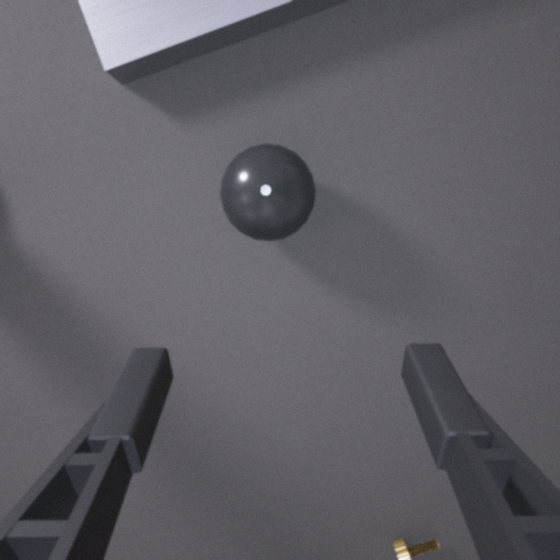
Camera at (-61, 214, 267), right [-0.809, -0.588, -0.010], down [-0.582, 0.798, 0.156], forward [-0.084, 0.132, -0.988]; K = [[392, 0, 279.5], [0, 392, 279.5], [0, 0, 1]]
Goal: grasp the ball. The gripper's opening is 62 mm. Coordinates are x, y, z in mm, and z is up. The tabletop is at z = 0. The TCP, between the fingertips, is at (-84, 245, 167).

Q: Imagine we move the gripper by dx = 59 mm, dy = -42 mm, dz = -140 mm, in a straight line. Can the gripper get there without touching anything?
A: No.

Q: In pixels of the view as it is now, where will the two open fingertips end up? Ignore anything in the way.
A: (193, 167) and (297, 165)

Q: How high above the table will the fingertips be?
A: 26 mm
